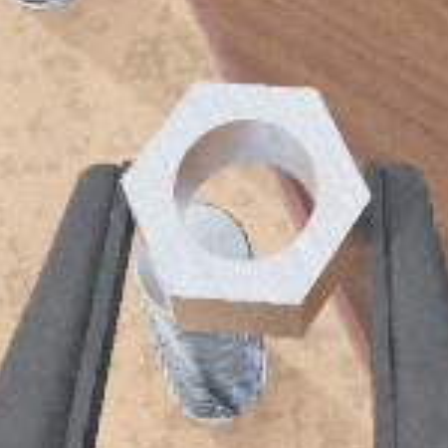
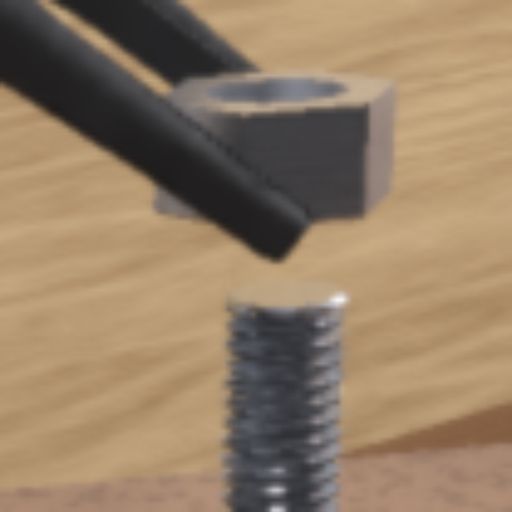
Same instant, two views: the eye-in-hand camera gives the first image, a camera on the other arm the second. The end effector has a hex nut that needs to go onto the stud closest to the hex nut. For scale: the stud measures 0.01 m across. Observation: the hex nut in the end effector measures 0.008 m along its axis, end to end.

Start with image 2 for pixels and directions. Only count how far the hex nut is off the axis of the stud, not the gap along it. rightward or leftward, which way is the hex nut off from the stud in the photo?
leftward

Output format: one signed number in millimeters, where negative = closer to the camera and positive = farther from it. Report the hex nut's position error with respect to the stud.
-5
